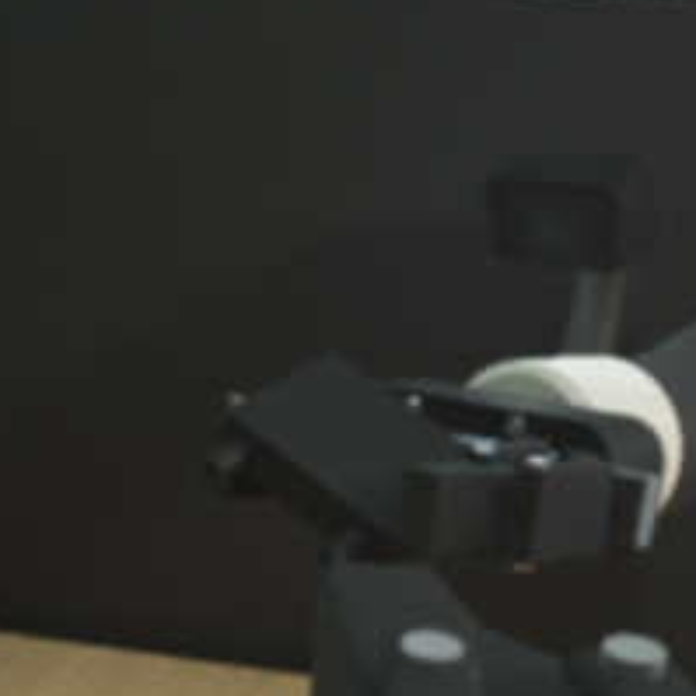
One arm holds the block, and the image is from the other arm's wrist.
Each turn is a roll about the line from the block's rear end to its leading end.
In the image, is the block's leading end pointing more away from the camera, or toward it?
Toward
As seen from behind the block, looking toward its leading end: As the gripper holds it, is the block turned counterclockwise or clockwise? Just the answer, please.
Counterclockwise
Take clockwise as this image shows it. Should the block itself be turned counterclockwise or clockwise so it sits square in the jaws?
Counterclockwise
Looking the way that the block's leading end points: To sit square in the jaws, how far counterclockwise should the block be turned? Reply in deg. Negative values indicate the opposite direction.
-26
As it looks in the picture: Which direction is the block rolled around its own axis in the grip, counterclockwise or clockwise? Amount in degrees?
26° clockwise
